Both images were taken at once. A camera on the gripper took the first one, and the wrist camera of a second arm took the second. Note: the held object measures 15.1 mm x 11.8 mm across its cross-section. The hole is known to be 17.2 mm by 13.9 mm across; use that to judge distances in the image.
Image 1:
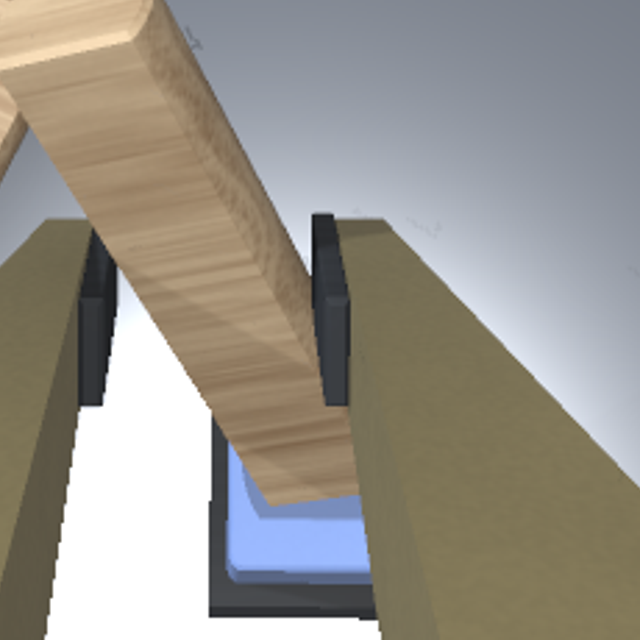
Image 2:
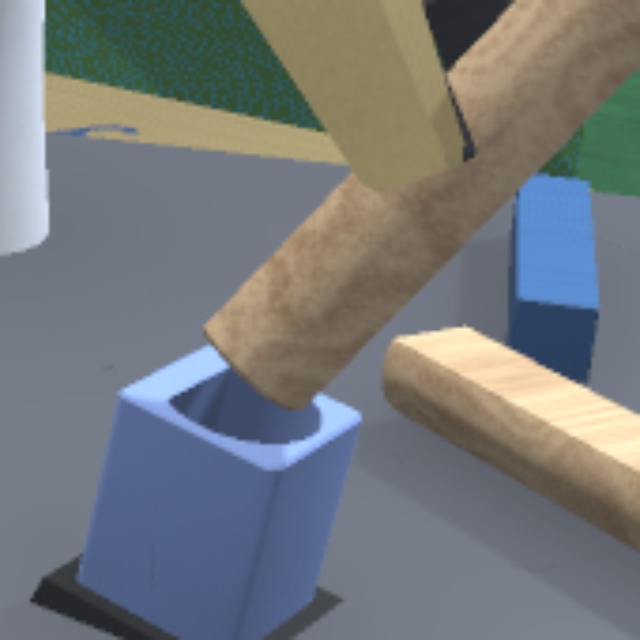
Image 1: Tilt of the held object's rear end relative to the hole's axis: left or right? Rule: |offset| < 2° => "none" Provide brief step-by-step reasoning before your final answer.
Tip at x=327, y=459
50 mm back along its center line: x=151, y=154
If it were straight, that would be at x=372, y=374
The difference has a component of 215.8 px left
At about 11.94 px/mm, that's 215.8 / 11.94 = 18.1 mm
Its rear end leans asin(18.1 / 50) = 21° that way, so its tip points right
Answer: left
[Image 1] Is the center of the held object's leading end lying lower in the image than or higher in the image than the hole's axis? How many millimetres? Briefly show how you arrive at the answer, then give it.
Tip at x=327, y=459, hole at x=319, y=460
Gap along the axis ≈ 4.7 mm
Pushed straight in, it lands at x=324, y=465
Its miss has a component of 4.8 px down in the image
Scale that way ≈ 10.71 px/mm
Offset = 4.8 / 10.71 = 0.4 mm
Answer: lower, 0.4 mm
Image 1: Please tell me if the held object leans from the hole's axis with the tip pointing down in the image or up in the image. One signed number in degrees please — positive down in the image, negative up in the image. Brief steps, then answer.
Tip at x=327, y=459
50 mm back along its center line: x=151, y=154
If it were straight, that would be at x=372, y=374
The difference has a component of 239.2 px up in the image
At about 12.89 px/mm, that's 239.2 / 12.89 = 18.6 mm
Its rear end leans asin(18.6 / 50) = 22° that way, so its tip points down in the image
Answer: +22
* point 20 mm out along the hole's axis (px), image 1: x=332, y=433
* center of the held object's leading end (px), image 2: x=246, y=363
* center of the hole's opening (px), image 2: x=242, y=402
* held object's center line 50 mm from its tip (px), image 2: x=587, y=10
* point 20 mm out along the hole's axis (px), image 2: x=285, y=231
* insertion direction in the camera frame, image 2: [-0.18, 0.91, 0.38]
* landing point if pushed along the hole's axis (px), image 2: x=236, y=402
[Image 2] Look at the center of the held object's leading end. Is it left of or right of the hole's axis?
left
